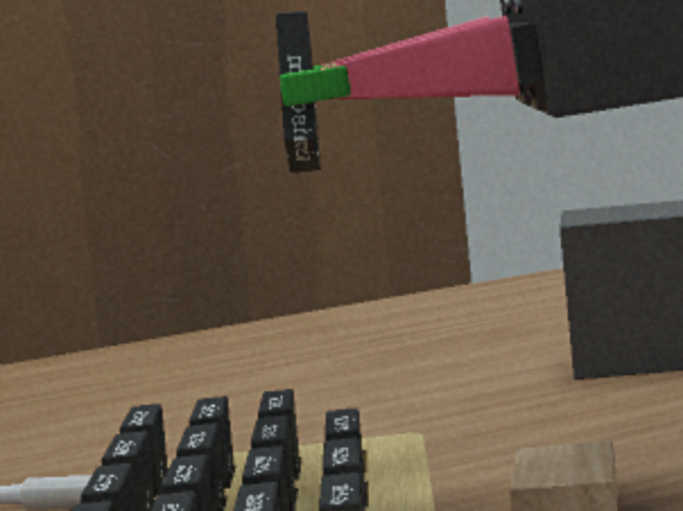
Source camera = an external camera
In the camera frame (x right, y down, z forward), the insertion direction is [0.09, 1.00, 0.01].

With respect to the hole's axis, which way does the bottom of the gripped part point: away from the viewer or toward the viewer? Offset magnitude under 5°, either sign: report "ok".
toward
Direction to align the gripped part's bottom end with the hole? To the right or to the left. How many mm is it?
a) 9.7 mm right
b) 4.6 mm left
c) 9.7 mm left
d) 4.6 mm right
d
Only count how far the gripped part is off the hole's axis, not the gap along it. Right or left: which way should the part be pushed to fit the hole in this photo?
It should be pushed to the right.
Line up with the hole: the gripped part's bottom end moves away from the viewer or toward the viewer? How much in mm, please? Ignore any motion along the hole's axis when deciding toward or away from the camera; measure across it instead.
Can't tell exactly from this view: somewhere between 3.0 mm toward and 9.0 mm away. I'd look again from closer, or from another side.
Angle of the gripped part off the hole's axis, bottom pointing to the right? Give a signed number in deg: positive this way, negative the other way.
-1.1
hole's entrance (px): (349, 462)
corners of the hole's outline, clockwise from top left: (332, 453), (367, 449), (367, 472), (330, 476)
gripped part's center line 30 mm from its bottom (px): (295, 52)
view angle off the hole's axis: 77.5°
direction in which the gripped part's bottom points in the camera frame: [0.11, 0.92, -0.38]
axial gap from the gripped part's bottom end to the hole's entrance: 82.4 mm
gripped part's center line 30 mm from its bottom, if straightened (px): (292, 44)
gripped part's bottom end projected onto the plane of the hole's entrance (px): (332, 464)
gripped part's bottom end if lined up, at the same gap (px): (320, 155)
